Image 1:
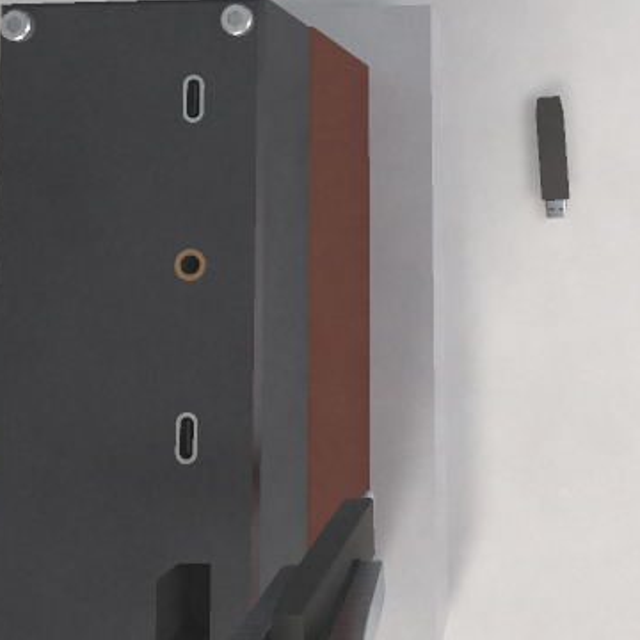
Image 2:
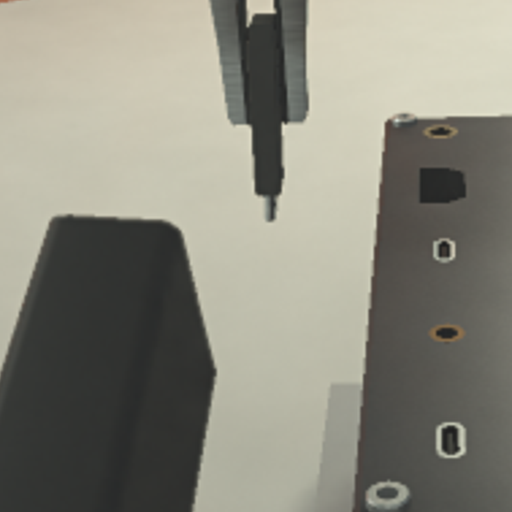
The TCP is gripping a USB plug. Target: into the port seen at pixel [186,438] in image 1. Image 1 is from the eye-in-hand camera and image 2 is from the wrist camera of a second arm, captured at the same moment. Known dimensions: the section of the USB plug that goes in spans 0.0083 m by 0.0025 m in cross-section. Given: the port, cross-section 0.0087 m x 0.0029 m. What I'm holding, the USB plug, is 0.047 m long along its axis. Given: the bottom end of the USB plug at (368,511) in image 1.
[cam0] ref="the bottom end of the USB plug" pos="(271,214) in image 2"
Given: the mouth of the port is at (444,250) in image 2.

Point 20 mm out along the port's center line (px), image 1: (135,474)
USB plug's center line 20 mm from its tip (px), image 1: (340,558)
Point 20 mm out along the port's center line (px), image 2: (442,165)
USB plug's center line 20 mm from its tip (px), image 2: (267,133)
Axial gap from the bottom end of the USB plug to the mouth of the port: 2.6 mm
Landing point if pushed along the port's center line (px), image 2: (272,224)
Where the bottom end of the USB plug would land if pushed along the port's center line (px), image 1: (371,505)
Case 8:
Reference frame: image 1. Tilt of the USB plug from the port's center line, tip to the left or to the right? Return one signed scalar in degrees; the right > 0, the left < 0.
+1
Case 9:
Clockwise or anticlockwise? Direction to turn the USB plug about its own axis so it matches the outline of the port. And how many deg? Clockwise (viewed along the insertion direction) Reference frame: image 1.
2° clockwise
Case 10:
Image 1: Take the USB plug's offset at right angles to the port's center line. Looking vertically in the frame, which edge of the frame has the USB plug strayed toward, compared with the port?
The bottom edge
